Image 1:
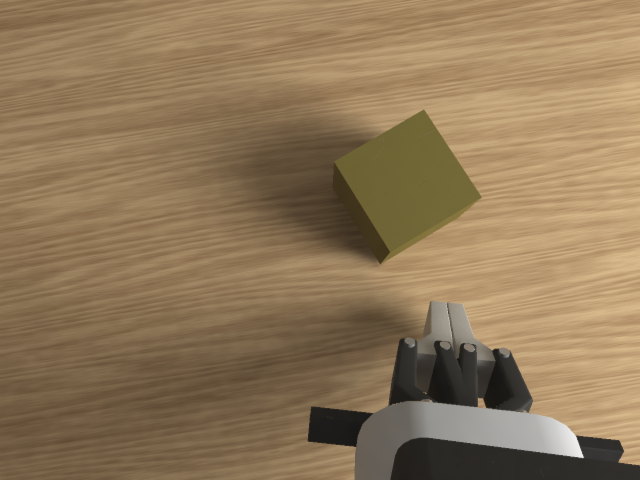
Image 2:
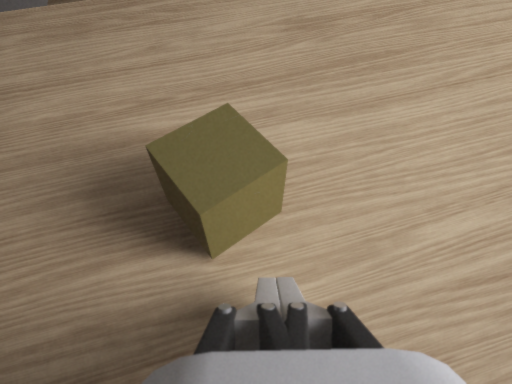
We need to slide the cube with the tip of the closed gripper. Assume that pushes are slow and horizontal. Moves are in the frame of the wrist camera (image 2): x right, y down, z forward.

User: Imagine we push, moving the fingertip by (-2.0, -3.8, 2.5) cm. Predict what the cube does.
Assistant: It slides along with almost no turn.
